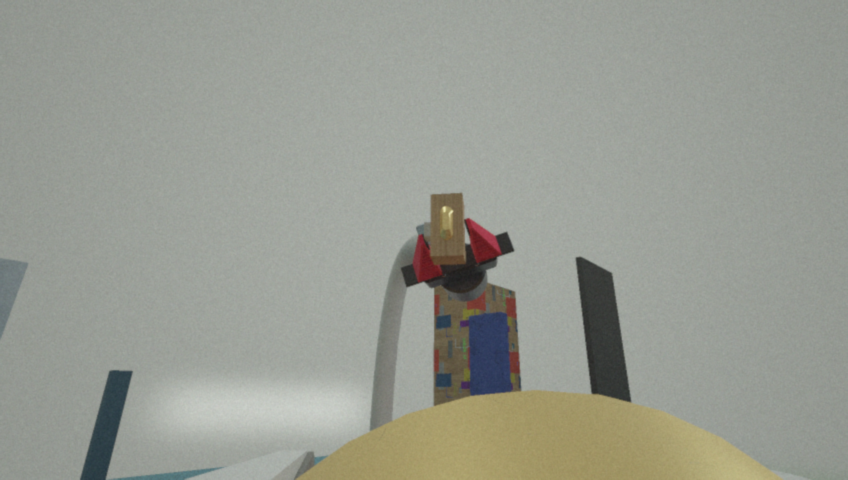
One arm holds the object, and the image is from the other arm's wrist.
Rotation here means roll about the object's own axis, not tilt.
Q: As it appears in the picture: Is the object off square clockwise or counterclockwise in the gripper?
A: Clockwise
